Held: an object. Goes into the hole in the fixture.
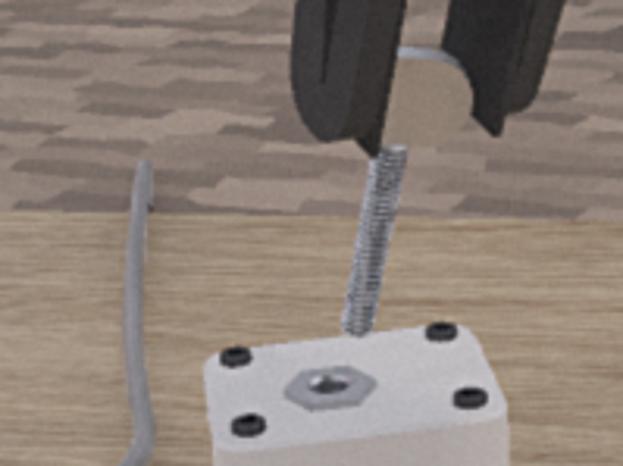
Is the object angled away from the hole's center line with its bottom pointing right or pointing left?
Left
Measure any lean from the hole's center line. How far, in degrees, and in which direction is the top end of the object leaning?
12° to the right
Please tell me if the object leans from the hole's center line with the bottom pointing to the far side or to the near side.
Far side
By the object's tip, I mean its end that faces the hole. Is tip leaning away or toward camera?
away
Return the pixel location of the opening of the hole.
[329, 384]
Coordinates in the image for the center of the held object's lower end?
[356, 329]
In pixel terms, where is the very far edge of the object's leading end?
[356, 319]
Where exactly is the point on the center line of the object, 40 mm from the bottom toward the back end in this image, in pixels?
[402, 86]
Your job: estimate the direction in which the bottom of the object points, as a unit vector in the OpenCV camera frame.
[-0.15, 0.69, 0.71]
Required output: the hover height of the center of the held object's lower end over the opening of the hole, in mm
9.9 mm
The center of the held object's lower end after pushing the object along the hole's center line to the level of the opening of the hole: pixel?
[361, 390]
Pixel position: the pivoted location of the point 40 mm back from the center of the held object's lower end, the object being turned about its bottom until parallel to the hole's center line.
[334, 56]
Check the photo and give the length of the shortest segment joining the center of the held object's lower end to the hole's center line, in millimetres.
5.8 mm
